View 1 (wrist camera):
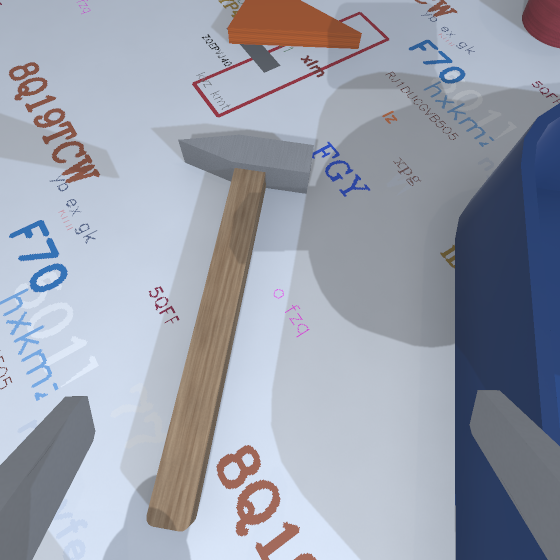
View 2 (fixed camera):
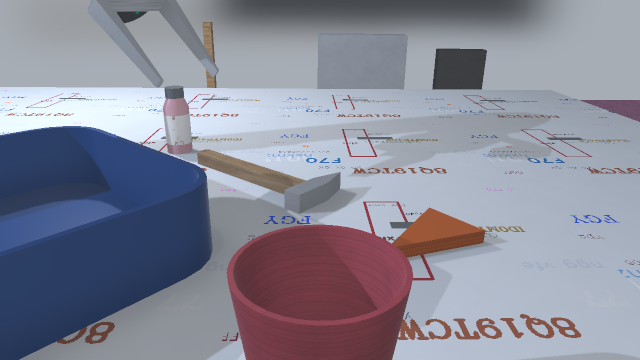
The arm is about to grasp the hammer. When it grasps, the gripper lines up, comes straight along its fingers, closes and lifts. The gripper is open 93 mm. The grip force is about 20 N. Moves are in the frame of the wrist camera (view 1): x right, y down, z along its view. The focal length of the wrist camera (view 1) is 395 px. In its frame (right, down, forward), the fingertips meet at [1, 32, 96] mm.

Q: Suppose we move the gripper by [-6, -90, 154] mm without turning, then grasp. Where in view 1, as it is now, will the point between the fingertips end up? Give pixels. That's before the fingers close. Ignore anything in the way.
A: [272, 188]

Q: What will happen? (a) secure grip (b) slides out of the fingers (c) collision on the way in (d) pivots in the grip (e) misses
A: e
